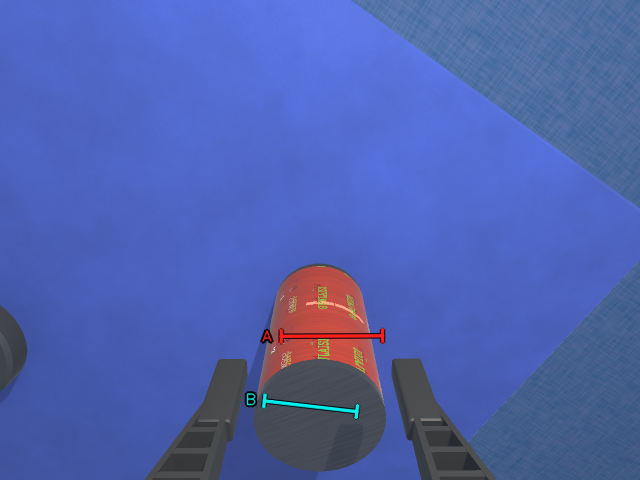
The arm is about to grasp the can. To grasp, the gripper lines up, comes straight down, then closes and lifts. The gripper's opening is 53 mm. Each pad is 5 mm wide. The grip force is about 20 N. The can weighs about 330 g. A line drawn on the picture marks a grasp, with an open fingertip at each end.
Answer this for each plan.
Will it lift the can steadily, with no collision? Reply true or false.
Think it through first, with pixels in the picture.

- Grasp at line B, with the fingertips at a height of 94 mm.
Open fingertips: (264, 400) and (356, 411)
Way in: a finger hits the can at (375, 445).
Answer: false
